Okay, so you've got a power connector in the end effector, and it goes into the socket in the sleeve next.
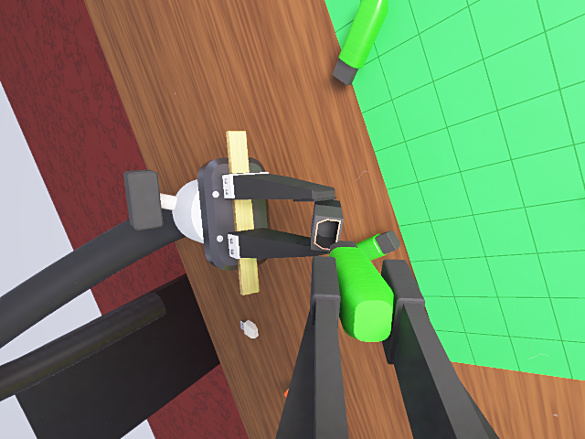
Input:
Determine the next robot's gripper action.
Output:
Swing the power connector's tail end 6° left and 10° away from the camera, pivoting on its leading end. Turn it 5° clockwise, as seen from its tail end. Move the power connector 4.9 mm left and 1.7 mm away from the camera. Then slide it straight in.
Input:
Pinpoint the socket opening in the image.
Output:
[326, 234]
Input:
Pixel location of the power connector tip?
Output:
[340, 257]
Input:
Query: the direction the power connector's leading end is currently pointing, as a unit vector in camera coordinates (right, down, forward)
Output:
[-0.03, -0.21, 0.98]
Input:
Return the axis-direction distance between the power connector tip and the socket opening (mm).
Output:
27.0
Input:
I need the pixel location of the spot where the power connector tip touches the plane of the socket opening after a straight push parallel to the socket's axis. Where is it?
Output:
[336, 230]
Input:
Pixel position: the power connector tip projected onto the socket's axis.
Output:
[329, 262]
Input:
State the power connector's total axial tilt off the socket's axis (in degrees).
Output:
12
